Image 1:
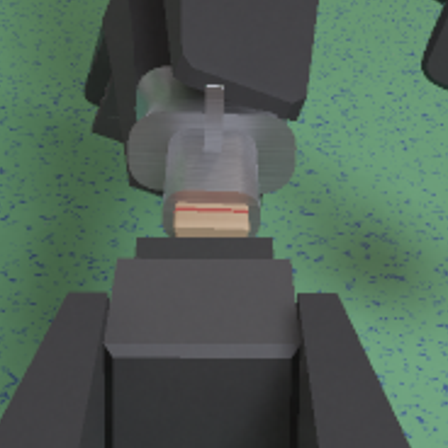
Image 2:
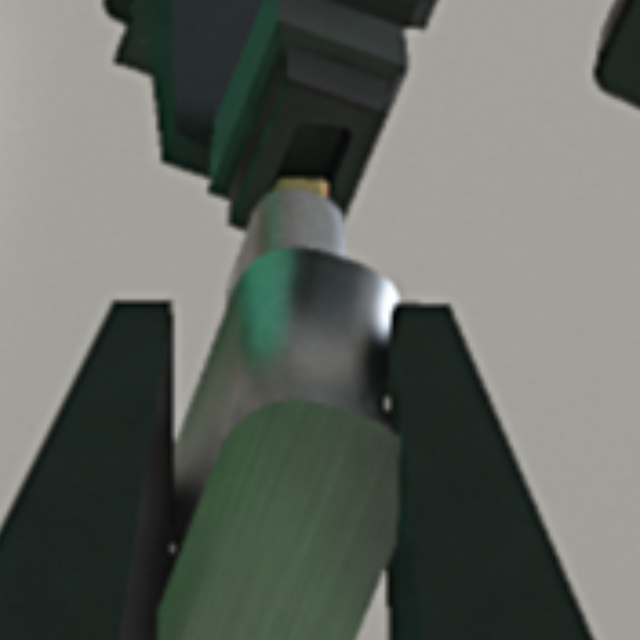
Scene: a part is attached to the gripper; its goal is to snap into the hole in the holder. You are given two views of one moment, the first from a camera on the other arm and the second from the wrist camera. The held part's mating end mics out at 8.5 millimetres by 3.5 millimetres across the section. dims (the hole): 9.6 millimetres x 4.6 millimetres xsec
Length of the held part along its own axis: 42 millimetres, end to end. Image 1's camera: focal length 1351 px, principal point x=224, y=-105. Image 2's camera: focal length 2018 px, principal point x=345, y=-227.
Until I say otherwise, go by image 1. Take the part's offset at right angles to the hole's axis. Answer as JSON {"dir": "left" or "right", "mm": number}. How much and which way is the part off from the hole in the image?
{"dir": "right", "mm": 0.7}
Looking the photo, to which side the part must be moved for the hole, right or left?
Left
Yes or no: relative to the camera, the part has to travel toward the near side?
Yes
